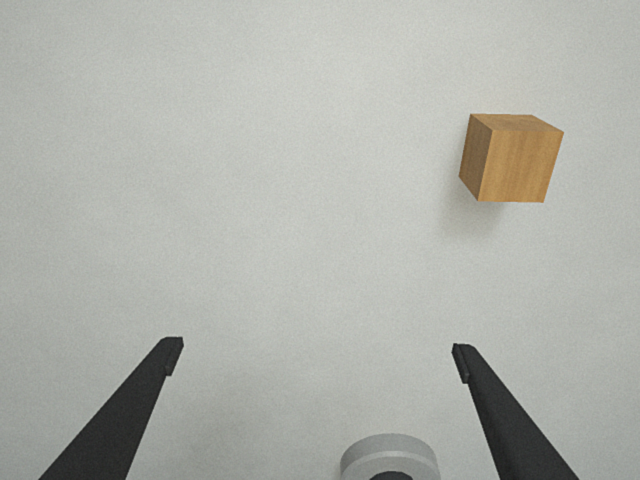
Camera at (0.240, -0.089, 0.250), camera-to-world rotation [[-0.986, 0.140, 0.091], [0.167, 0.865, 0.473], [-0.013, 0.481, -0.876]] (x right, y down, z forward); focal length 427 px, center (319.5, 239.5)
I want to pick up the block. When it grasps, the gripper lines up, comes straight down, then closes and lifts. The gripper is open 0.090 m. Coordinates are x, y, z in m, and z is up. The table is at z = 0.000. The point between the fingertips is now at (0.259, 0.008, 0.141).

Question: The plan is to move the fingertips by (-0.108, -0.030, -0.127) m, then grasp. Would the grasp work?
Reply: No.
